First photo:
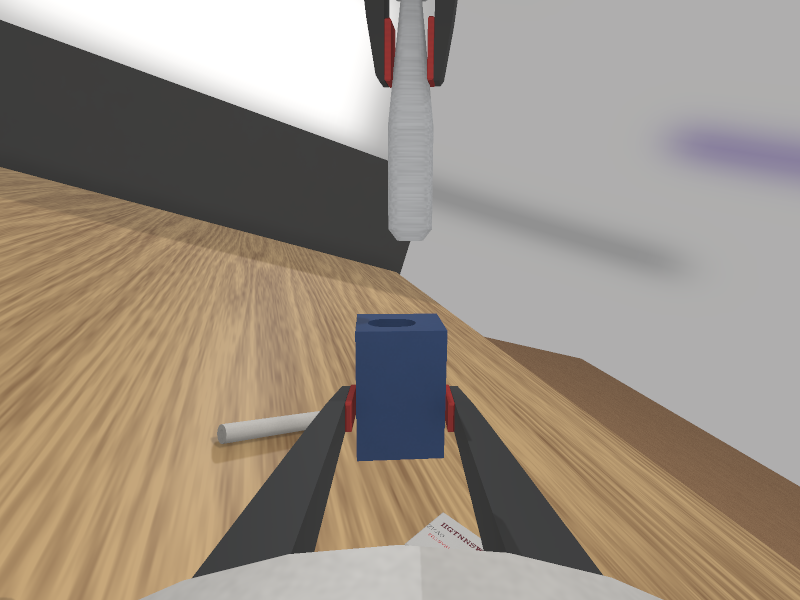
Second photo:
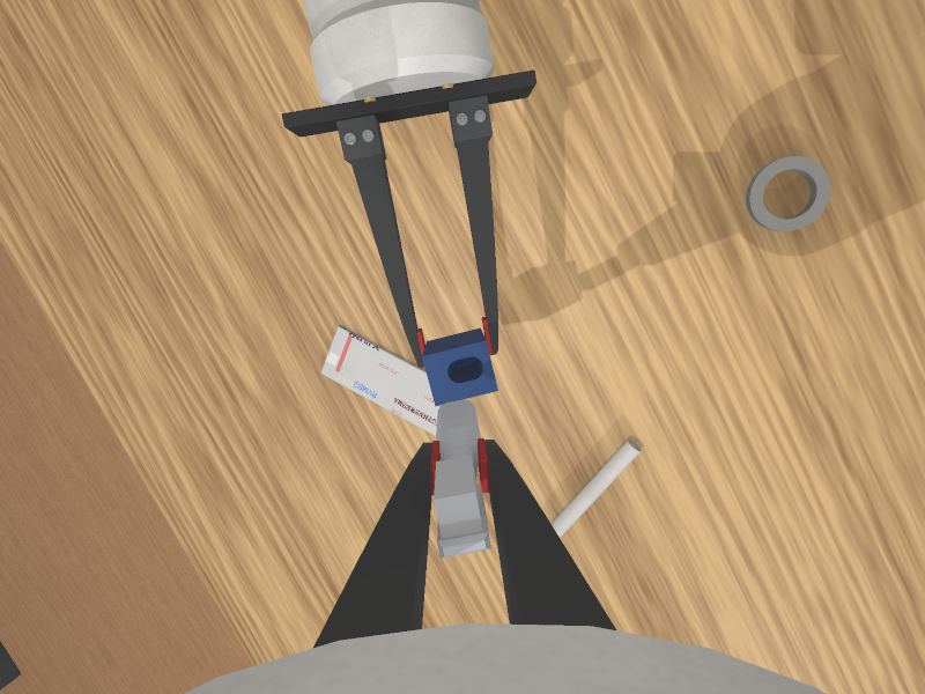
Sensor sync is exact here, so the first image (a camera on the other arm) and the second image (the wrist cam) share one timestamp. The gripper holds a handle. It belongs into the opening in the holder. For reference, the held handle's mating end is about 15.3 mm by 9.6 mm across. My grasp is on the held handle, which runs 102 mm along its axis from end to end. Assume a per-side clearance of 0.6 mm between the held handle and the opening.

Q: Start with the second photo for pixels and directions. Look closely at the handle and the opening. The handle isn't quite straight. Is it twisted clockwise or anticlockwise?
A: clockwise
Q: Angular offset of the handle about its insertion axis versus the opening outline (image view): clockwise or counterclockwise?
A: clockwise
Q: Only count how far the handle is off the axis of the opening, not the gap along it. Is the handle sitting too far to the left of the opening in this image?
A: Yes
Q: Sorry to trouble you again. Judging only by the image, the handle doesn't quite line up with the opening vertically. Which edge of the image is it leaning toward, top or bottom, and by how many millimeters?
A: Bottom, 11 mm
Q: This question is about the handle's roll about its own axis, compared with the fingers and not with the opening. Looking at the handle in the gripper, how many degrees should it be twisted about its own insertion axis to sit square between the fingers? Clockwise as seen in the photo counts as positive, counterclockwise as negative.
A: 8°
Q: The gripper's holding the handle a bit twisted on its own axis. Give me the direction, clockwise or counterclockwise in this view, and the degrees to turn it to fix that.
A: Clockwise, 8°
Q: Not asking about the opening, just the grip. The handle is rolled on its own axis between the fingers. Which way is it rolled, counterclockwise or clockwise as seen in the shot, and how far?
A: Counterclockwise, 8°
